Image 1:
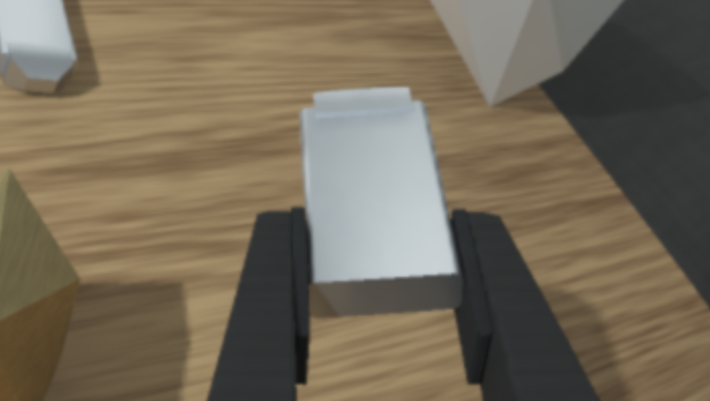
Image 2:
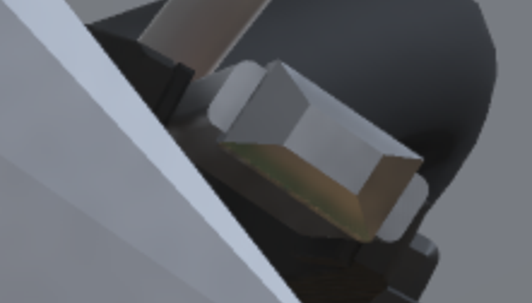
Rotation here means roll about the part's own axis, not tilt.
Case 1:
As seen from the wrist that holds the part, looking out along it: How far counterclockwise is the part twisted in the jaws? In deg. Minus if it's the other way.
5.5
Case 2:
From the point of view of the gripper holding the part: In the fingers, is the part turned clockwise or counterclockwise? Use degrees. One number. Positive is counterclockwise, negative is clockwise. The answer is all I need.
5.5
